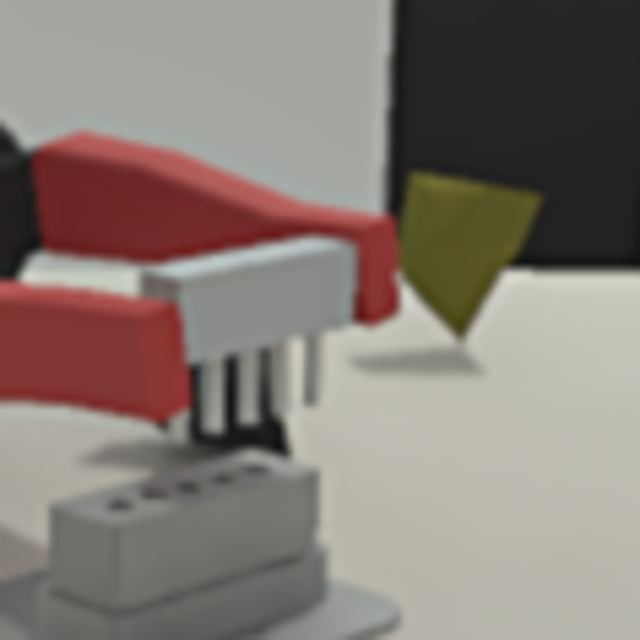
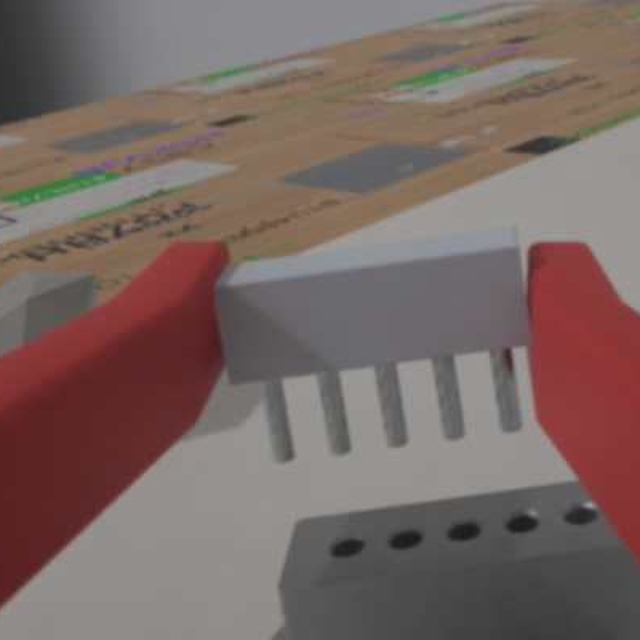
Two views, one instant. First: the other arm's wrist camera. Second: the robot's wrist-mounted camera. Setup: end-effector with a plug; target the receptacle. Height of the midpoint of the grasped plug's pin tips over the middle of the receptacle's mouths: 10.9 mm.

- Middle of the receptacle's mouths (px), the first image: (188, 486)
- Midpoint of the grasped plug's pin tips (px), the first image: (247, 421)
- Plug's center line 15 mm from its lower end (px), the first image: (249, 331)
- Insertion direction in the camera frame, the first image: [0.01, 0.94, 0.33]
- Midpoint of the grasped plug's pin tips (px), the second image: (397, 442)
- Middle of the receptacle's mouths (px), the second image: (463, 529)
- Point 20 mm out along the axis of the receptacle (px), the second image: (441, 391)
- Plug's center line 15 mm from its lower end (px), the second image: (381, 341)
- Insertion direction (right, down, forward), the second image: [0.15, 0.98, 0.14]
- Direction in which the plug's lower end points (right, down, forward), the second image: [0.14, 0.98, 0.14]
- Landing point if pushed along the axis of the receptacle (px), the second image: (409, 514)
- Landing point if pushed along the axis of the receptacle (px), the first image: (245, 484)
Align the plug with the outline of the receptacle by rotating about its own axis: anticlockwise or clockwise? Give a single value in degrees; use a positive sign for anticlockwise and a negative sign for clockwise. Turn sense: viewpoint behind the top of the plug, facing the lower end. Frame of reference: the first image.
0
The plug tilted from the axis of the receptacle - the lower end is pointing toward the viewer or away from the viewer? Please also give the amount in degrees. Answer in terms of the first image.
0°
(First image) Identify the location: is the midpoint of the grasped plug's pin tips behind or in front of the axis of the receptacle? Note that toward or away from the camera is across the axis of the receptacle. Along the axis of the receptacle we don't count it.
Behind
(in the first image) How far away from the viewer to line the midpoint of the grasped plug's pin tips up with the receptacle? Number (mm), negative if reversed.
-1.7
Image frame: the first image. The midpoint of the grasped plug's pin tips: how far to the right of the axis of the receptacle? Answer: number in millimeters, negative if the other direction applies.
9.4
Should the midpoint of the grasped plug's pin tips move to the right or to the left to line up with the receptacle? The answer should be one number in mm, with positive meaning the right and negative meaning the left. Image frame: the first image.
-9.4
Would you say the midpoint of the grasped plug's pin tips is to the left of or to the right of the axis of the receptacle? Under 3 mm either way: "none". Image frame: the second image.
Left
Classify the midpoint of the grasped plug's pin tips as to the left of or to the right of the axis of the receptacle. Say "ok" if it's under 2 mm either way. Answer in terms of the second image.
Left
